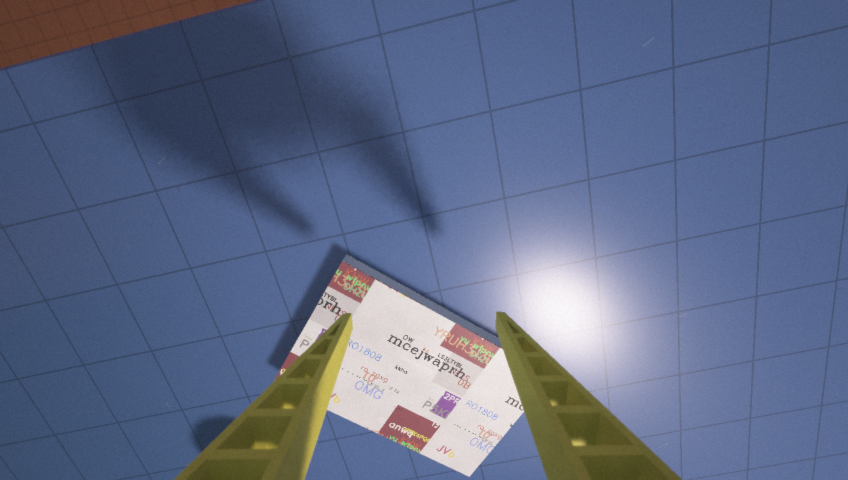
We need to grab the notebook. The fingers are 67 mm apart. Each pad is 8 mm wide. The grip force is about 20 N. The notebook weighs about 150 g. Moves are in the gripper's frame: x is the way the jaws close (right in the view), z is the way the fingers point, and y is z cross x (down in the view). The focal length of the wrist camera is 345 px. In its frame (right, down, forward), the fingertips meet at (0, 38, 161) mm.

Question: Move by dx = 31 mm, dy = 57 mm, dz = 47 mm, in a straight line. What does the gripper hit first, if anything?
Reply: The notebook

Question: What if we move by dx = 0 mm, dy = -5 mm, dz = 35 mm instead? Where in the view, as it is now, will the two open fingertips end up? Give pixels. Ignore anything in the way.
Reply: (363, 281) and (483, 280)

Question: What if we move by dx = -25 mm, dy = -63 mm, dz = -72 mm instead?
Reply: (151, 228) and (462, 226)

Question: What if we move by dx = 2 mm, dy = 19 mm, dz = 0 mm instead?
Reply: (359, 356) and (498, 354)
